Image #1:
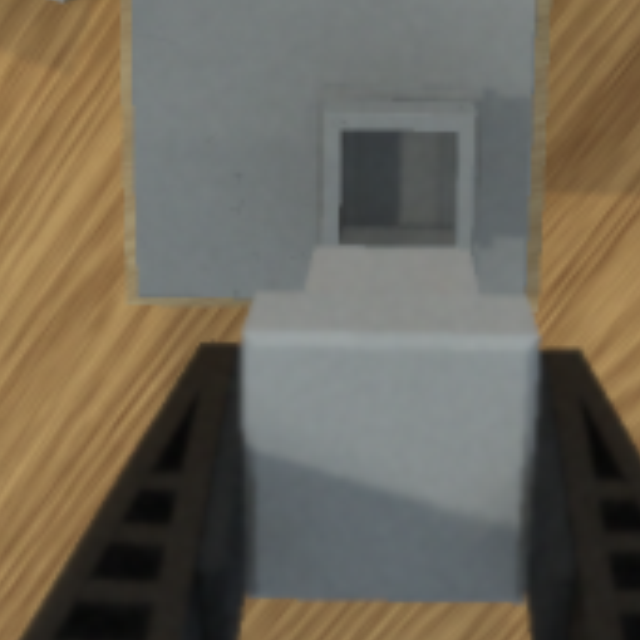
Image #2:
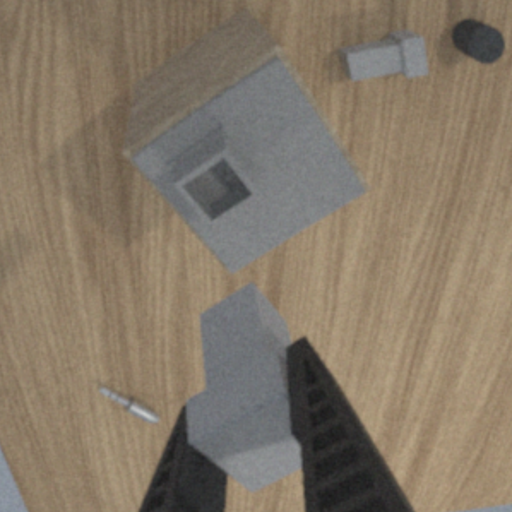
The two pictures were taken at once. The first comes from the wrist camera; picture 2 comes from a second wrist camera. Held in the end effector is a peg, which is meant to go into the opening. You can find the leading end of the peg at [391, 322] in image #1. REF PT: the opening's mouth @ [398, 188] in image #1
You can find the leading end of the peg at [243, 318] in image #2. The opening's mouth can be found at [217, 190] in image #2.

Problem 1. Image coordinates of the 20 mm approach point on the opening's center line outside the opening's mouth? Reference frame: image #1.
[399, 212]
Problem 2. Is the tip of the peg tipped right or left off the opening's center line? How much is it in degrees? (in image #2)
0 degrees
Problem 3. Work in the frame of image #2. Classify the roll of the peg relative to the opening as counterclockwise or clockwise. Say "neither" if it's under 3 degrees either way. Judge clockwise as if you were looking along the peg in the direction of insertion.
neither
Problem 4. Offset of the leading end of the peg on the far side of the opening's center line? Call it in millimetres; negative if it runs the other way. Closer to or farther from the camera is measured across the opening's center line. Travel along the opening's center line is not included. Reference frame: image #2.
-0.1
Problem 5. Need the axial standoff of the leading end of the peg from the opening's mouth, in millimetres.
84.9 mm
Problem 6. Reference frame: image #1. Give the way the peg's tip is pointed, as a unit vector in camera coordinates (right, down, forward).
[0.01, -0.33, 0.94]
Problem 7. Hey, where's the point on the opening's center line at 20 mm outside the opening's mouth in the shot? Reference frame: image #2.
[221, 212]
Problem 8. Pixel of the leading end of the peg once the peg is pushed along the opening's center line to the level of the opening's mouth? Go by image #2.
[220, 189]
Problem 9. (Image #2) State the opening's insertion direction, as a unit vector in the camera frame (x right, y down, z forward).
[-0.12, -0.70, 0.70]
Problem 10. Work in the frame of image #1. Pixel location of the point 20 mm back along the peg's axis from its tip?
[390, 376]
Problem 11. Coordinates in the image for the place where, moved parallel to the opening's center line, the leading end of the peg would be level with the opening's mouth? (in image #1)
[393, 186]
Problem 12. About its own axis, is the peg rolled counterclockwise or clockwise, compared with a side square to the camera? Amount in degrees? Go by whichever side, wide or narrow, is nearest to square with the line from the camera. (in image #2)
counterclockwise, 26 degrees
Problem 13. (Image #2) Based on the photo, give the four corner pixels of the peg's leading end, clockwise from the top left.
[199, 314], [252, 281], [286, 322], [235, 352]
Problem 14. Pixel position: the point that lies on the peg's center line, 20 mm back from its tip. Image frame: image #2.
[252, 366]
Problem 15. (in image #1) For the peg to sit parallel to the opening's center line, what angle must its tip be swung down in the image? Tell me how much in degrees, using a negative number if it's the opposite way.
0
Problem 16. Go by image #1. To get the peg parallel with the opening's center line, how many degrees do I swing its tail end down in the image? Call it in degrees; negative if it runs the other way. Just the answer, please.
0
